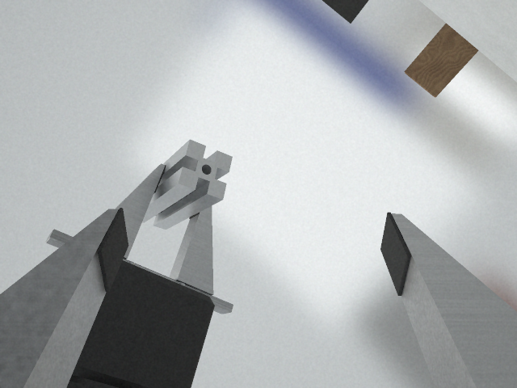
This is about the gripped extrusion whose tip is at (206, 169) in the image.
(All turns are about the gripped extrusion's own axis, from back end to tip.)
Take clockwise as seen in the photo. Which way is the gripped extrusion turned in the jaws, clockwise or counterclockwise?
Counterclockwise
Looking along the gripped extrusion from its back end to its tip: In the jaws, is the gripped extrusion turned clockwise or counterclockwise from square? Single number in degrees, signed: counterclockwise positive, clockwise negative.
-7
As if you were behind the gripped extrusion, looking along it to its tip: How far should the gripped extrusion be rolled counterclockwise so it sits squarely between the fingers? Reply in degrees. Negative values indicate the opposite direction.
+7
